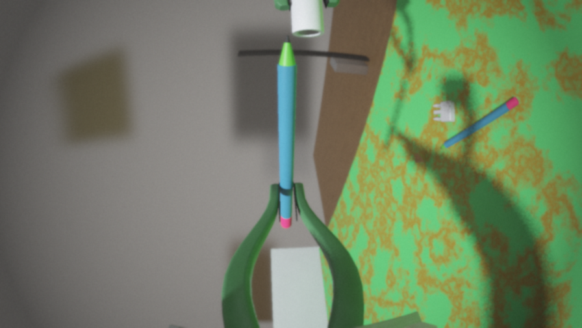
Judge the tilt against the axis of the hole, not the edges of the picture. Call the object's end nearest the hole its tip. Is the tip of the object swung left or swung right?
It's swung right.
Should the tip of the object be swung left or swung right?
It should be swung left.
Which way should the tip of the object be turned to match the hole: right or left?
Left
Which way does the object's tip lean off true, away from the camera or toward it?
Toward
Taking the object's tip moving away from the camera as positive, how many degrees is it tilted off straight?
-22.6°
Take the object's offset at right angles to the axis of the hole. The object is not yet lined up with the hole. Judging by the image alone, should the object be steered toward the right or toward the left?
Toward the right
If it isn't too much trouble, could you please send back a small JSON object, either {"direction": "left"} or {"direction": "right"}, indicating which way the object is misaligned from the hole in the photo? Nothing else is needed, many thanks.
{"direction": "left"}
